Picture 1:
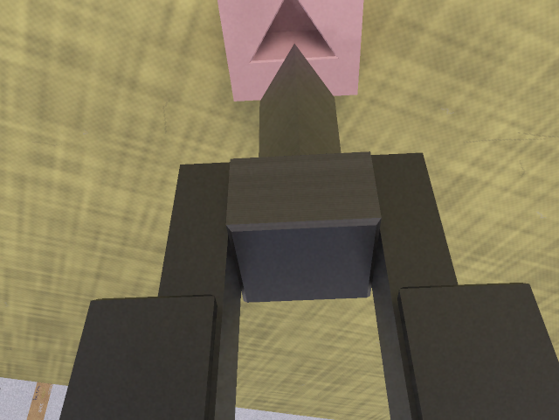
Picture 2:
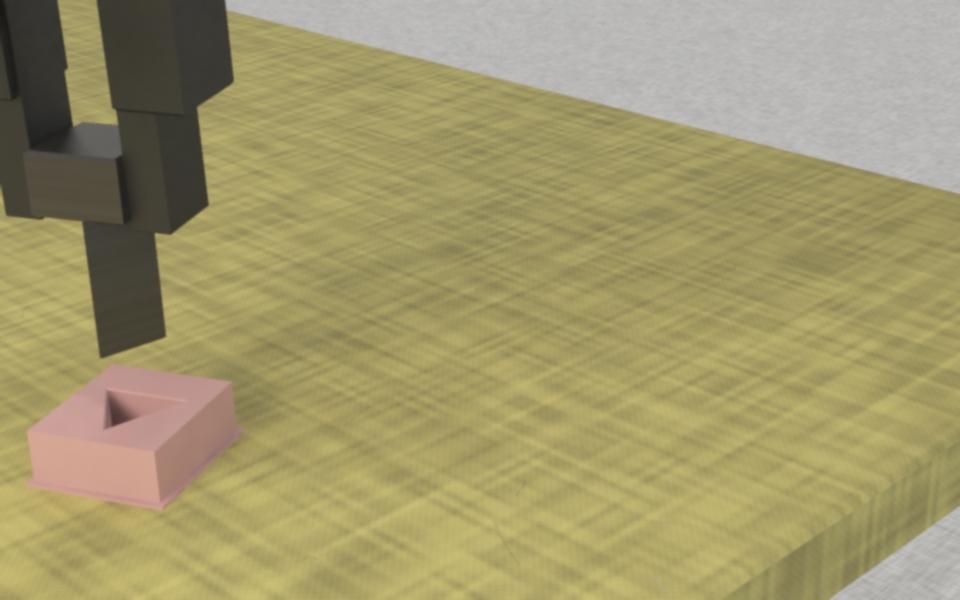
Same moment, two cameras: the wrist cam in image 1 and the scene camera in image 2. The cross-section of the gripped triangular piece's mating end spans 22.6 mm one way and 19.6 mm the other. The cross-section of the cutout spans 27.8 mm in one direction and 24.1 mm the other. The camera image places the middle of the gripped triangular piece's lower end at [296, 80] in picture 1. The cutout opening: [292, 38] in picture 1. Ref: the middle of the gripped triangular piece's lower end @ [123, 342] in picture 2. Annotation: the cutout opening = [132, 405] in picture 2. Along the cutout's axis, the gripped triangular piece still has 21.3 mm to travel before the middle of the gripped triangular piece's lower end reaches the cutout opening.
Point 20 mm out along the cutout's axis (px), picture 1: [294, 77]
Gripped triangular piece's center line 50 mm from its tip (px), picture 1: [302, 215]
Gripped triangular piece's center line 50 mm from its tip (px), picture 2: [103, 187]
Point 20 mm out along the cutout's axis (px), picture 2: [125, 347]
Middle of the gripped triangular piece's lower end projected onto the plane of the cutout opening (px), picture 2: [130, 405]
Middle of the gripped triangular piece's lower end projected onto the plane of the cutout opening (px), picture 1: [294, 38]

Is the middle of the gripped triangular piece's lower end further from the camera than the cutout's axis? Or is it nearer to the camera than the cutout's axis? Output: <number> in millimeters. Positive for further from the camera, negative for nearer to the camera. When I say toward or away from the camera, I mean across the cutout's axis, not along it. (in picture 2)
0.4

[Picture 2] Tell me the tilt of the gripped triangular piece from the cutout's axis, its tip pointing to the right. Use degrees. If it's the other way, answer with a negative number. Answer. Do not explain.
0.1
